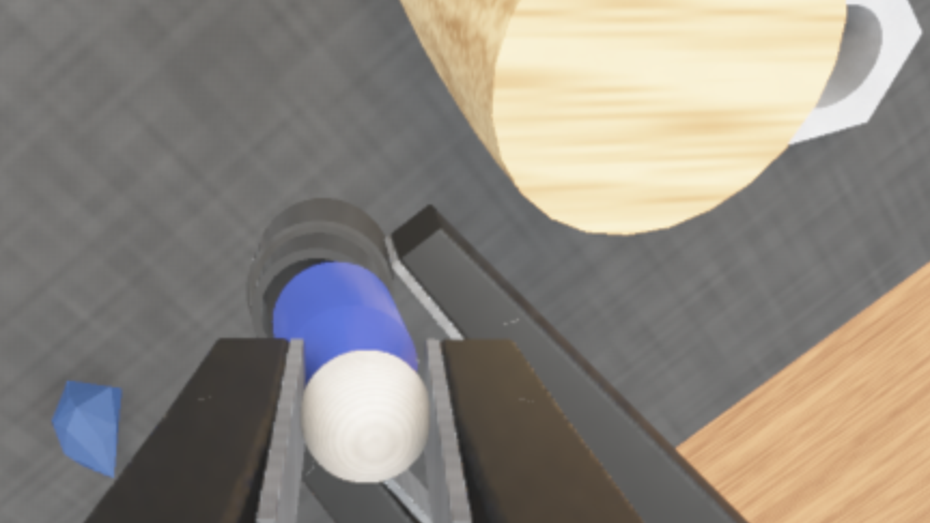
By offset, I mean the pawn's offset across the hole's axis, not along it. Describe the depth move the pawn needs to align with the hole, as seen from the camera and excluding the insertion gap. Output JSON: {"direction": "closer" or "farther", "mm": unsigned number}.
{"direction": "farther", "mm": 6.5}
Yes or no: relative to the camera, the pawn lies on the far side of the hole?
No
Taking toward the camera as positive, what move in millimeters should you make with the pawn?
-6.5 mm
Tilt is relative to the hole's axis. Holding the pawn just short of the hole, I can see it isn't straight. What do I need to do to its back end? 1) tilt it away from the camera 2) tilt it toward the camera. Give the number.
2
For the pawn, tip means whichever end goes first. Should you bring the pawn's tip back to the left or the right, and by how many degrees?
The right, 8°
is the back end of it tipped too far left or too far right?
right
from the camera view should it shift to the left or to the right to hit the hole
to the left
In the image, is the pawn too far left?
No
